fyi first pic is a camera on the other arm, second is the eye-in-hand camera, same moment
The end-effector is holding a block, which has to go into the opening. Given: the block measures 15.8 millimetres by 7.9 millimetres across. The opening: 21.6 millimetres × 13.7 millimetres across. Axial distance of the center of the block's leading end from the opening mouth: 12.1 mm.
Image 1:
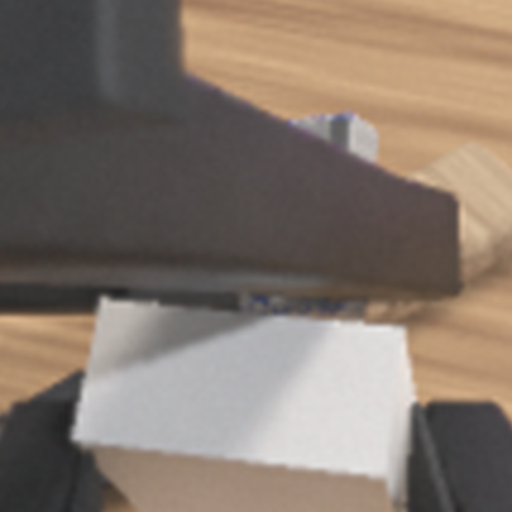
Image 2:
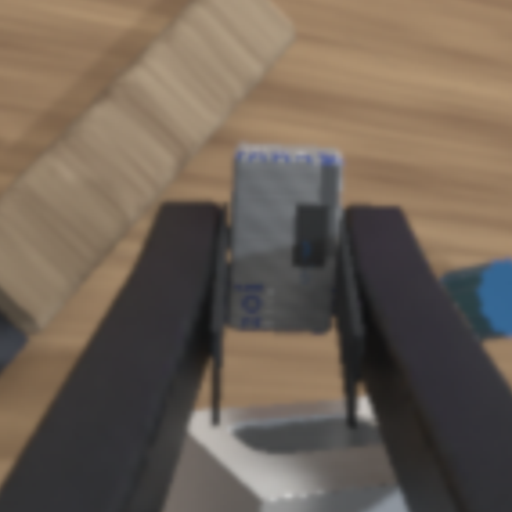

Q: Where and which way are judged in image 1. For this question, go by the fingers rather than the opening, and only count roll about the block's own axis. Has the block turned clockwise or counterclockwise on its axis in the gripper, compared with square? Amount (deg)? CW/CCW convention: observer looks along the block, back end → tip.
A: 0°

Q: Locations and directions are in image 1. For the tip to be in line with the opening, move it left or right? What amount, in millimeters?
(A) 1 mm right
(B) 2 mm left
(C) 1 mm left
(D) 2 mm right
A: B

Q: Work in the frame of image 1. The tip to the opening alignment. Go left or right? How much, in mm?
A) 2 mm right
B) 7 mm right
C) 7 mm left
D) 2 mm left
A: D

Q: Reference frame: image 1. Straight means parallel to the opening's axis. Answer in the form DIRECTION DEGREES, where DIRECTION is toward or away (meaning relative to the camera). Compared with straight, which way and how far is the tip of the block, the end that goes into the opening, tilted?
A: away 8

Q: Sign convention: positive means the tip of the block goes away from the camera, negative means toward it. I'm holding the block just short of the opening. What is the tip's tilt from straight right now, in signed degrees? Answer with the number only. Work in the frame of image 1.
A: 8

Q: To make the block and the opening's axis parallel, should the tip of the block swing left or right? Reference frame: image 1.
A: left

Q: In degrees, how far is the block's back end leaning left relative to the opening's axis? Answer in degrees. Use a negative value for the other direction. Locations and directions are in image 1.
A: 4

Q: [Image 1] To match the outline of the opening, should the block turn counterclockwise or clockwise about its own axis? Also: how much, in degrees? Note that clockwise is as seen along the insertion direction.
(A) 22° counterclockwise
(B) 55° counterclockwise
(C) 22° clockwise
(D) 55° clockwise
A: A

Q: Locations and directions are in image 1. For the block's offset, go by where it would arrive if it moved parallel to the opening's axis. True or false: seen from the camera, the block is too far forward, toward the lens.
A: False

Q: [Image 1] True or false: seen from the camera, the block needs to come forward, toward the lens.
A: True

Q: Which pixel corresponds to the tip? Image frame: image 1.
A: (301, 319)

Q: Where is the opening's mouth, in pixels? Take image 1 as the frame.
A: (275, 375)

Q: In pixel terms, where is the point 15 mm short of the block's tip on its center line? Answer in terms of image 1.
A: (309, 209)

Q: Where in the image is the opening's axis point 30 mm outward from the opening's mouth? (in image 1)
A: (309, 151)

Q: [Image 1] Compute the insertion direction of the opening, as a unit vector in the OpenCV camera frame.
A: [-0.16, 0.92, -0.36]

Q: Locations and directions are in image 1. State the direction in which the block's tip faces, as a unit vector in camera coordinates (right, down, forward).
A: [-0.08, 0.97, -0.23]

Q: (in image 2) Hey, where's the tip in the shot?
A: (277, 325)

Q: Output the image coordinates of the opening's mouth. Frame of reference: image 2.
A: (313, 432)

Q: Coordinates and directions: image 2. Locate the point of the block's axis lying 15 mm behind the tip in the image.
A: (283, 227)

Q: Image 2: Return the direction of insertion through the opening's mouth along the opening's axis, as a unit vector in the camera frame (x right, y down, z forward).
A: [-0.04, 1.00, -0.02]

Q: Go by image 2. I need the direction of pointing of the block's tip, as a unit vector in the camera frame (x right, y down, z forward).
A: [-0.05, 0.99, 0.14]

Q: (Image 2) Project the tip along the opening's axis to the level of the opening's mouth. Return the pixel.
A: (274, 406)

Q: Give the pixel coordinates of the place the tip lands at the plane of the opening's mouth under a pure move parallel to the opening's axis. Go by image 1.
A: (288, 407)

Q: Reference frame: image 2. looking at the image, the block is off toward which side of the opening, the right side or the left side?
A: the left side

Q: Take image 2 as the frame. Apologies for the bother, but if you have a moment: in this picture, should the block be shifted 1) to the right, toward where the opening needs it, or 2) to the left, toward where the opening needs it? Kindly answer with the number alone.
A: 1

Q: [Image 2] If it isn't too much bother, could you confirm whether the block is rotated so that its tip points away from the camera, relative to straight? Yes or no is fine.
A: Yes
